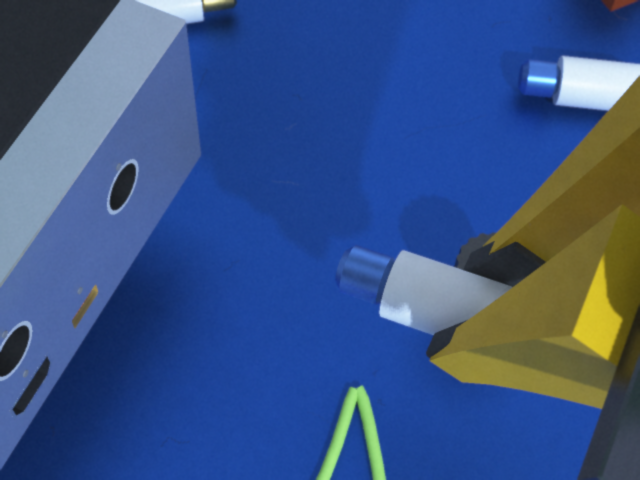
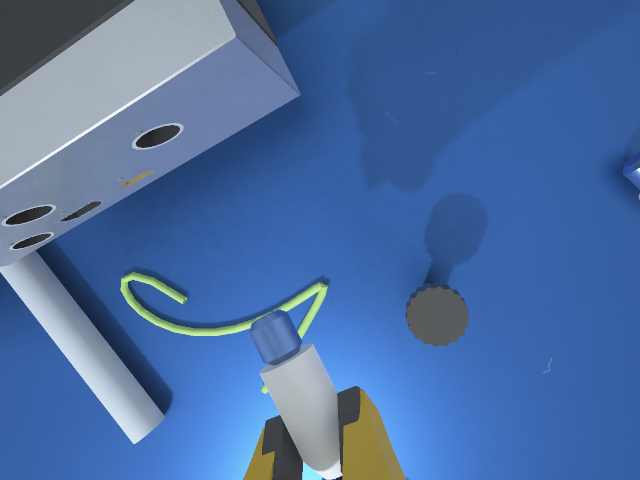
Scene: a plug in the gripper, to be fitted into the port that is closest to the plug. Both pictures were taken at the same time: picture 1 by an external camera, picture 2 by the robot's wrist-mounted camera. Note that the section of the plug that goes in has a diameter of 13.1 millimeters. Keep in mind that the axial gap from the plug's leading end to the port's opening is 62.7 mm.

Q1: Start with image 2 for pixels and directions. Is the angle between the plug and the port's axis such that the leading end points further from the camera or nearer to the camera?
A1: Further

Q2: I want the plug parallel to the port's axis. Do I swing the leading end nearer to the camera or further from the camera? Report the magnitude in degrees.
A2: 5° nearer

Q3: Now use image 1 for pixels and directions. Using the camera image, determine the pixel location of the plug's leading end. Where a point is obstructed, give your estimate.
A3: [342, 266]

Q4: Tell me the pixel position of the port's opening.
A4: [122, 186]

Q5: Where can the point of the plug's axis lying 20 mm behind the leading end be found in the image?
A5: [414, 291]

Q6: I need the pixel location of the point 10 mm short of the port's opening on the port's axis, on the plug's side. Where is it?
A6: [155, 200]

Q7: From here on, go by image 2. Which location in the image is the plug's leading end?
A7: [265, 316]

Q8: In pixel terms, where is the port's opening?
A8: [158, 136]

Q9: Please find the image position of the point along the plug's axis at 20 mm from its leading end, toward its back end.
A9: [295, 375]

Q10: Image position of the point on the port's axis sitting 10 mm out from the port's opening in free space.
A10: [173, 166]

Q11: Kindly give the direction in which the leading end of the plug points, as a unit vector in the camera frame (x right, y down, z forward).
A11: [-0.46, -0.89, 0.06]

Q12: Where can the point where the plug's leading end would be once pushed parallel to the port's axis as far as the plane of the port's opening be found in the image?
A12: [171, 130]

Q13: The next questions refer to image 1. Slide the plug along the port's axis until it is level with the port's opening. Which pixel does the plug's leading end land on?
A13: [131, 177]

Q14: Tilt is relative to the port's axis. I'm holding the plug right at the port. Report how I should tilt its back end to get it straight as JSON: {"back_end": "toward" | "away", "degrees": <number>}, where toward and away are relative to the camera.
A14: {"back_end": "away", "degrees": 3}

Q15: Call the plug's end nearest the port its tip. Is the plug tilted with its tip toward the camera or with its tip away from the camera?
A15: It's tilted 3° with its tip away from the camera.
